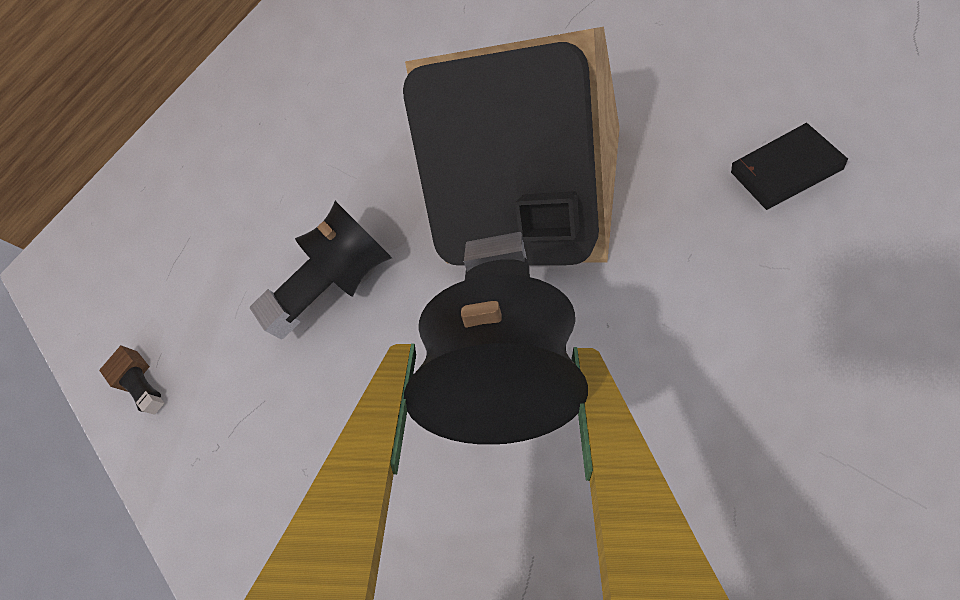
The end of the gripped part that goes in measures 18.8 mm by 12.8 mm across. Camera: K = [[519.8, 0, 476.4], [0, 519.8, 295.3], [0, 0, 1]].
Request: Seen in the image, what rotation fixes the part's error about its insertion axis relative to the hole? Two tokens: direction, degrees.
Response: clockwise 2
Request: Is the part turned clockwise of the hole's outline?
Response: No.
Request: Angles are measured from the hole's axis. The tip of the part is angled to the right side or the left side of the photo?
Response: It is angled to the left side.
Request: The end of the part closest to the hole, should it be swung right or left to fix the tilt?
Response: It should be swung right.
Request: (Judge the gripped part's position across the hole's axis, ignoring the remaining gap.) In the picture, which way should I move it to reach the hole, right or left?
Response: right
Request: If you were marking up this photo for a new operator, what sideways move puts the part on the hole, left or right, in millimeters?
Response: Right, 9 mm
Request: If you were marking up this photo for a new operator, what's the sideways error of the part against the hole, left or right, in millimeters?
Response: Left, 9 mm
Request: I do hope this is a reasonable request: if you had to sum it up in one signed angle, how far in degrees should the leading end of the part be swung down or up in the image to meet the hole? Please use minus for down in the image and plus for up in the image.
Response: -7°
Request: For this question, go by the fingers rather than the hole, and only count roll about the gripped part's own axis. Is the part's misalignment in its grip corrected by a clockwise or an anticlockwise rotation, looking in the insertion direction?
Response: Clockwise
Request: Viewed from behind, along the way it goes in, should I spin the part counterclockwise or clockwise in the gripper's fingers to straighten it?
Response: clockwise
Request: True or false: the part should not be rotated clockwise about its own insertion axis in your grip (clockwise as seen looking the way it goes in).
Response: False
